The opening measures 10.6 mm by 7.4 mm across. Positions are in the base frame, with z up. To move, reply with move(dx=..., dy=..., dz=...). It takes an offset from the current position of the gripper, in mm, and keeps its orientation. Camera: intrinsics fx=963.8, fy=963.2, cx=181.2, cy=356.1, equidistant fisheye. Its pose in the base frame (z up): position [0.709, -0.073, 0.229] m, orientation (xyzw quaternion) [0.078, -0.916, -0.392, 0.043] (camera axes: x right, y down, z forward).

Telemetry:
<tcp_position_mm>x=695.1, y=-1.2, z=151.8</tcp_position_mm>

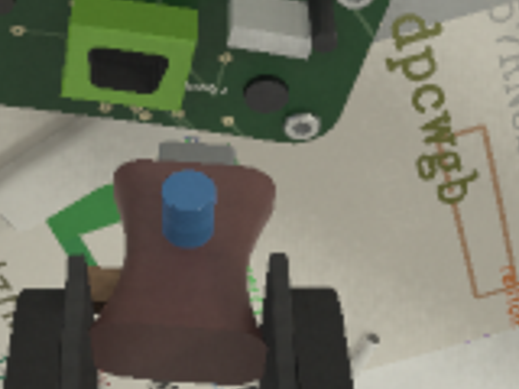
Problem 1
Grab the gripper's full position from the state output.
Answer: x=695.1, y=-1.2, z=151.8
